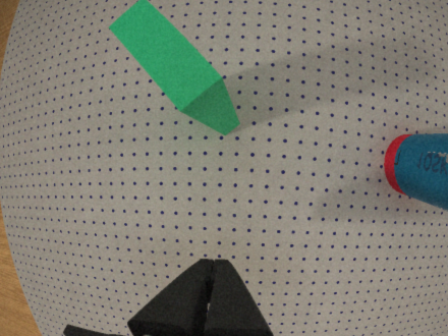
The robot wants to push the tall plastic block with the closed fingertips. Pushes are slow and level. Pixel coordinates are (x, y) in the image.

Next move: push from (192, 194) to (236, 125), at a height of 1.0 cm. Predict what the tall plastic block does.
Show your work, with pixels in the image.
In the image, it goes mostly up.
The center of mass is at (199, 91). Projected to the push's height, it's at (213, 107).
The push's line passes right of the center of mass.
Pushing up, right of the center of mass, turns it counterclockwise.
Answer: It slides, and turns counterclockwise by about 35° (seen from above).
